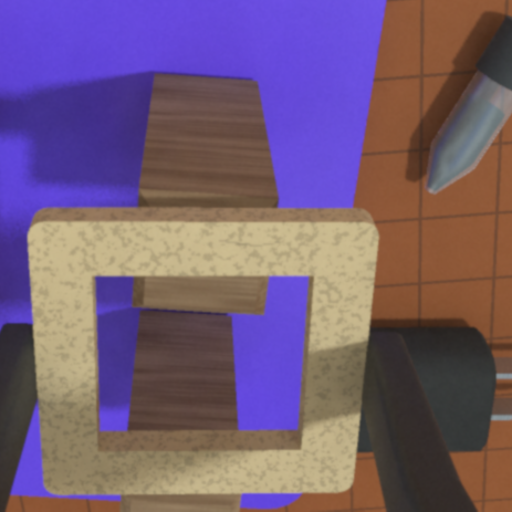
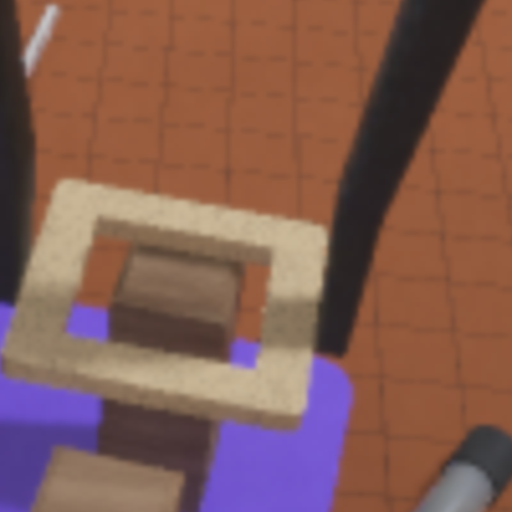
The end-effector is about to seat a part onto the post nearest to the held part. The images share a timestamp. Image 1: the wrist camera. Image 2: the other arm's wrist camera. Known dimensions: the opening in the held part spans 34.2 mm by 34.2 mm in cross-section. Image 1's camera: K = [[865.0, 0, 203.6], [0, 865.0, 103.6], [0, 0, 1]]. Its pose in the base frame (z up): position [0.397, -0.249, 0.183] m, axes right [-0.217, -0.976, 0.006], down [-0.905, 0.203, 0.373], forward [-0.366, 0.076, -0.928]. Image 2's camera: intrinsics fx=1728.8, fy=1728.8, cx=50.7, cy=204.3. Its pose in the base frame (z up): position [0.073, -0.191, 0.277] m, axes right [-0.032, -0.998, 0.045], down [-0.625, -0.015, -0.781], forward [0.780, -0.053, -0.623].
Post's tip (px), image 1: [203, 260]
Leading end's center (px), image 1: [200, 348]
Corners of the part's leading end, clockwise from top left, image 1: [31, 206], [373, 207], [347, 471], [47, 473]
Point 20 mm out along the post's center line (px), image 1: [204, 337]
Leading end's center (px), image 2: [169, 308]
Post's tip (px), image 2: [181, 267]
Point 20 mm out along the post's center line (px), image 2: [191, 184]
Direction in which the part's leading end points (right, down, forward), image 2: [-0.07, 0.78, 0.62]
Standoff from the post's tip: 3 mm
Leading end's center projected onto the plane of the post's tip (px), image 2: [168, 319]
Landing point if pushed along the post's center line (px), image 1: [200, 338]

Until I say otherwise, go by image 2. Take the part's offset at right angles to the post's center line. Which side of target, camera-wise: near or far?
Near.

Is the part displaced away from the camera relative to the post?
No

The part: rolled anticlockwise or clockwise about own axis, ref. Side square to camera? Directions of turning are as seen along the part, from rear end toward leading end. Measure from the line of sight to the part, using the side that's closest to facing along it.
Clockwise

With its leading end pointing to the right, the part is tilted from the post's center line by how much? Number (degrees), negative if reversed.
-1.4

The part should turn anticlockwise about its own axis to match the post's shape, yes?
No

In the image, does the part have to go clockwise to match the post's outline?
Yes.
